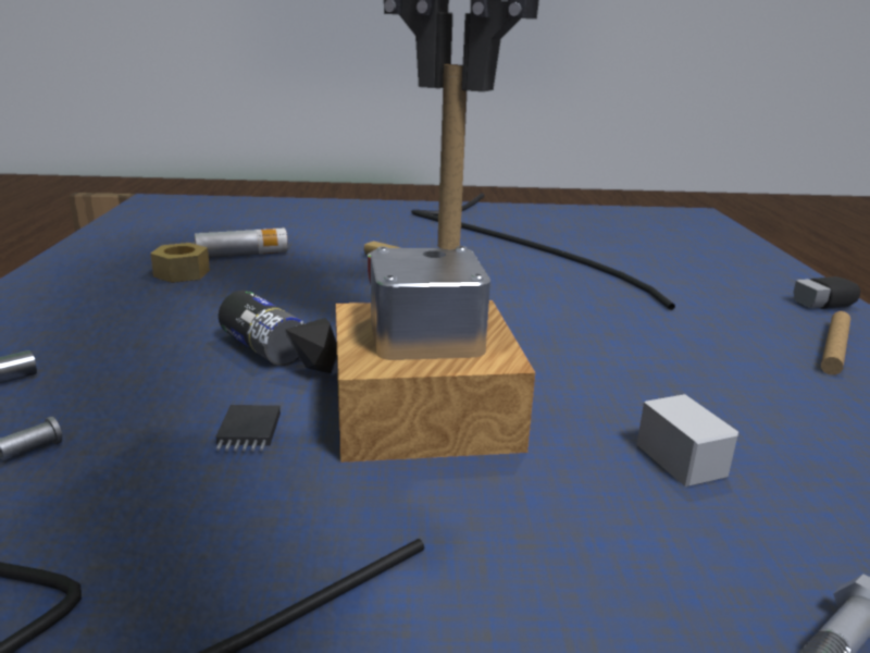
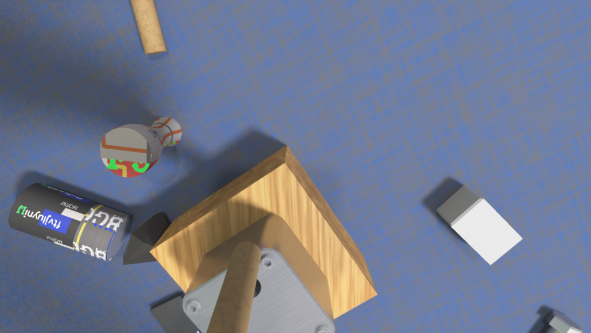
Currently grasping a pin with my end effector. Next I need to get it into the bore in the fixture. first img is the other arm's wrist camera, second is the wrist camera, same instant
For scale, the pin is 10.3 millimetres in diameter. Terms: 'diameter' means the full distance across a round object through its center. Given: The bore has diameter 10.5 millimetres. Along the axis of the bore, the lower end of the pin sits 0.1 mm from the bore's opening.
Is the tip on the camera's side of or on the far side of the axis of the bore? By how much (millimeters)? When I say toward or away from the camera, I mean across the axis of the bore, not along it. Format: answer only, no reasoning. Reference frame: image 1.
12.8 mm to the far side

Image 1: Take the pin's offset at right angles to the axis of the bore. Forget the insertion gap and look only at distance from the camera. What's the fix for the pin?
Move it toward the camera.
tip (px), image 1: (448,246)
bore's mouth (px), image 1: (434,254)
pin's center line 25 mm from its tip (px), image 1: (450,192)
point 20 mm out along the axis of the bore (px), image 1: (435,209)
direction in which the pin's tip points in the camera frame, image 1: [-0.03, 0.92, 0.39]
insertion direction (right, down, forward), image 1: [-0.03, 0.92, 0.39]
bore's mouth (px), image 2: (247,287)
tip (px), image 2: (247,253)
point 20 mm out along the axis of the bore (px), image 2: (239,323)
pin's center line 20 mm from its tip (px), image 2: (239,285)
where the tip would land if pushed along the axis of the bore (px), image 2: (247,253)
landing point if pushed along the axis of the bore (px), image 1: (448,246)
